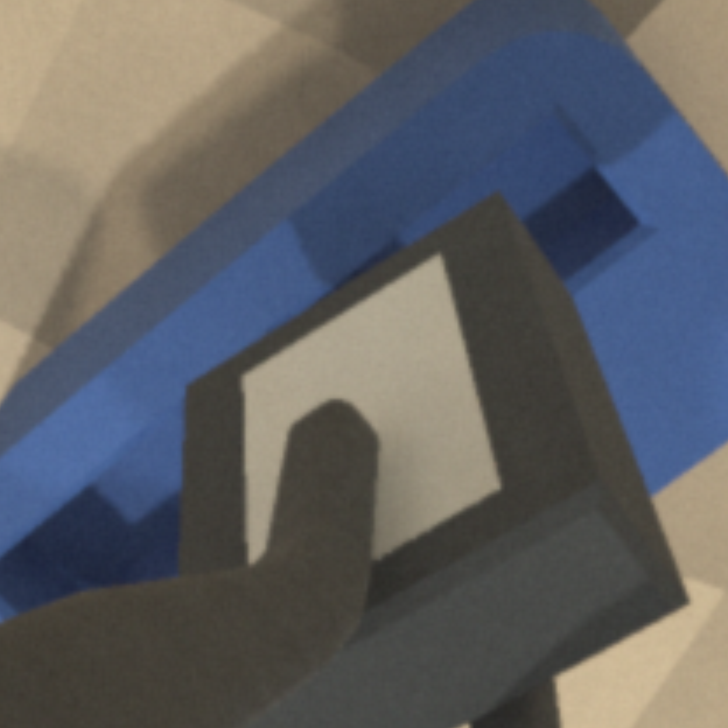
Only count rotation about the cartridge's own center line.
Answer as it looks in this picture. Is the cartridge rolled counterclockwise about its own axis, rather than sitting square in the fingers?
No
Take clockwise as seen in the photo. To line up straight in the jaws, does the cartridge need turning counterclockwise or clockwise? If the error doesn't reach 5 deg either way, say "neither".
neither
